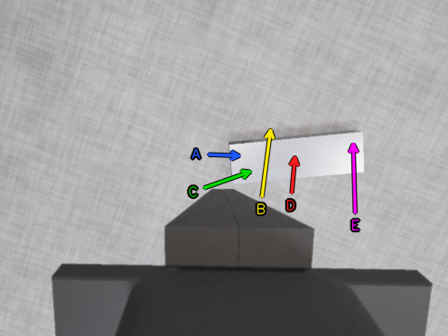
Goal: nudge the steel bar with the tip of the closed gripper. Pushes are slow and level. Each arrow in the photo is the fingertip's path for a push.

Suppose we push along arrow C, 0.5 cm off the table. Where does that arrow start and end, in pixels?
From (204, 187) to (249, 171)

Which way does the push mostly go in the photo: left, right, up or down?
right

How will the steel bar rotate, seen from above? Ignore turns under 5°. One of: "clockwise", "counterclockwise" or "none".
none
